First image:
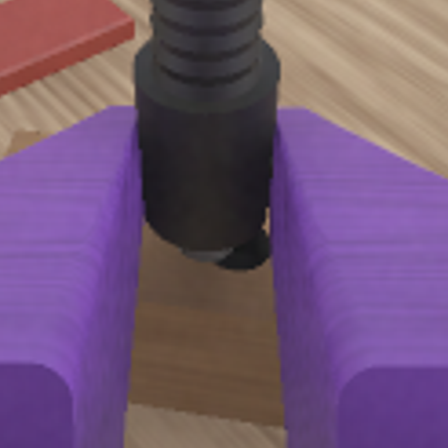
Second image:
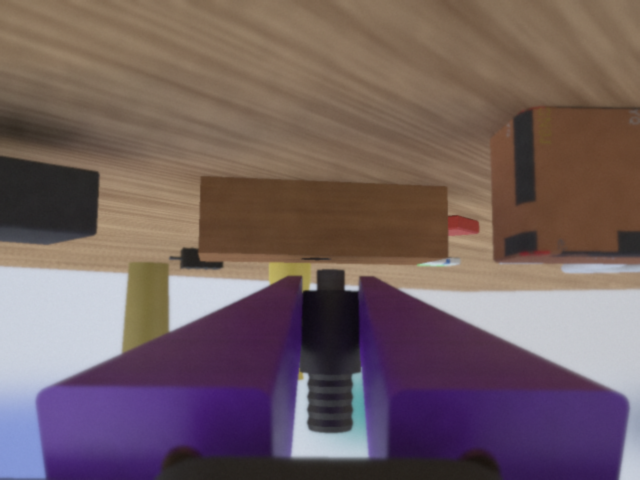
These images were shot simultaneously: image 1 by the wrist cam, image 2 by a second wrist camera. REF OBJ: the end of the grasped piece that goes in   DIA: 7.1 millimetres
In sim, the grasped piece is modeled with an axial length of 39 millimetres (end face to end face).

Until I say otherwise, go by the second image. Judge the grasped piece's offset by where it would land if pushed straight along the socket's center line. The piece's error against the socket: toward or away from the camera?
Toward
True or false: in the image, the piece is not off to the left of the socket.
True
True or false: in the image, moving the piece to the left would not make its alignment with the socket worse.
True
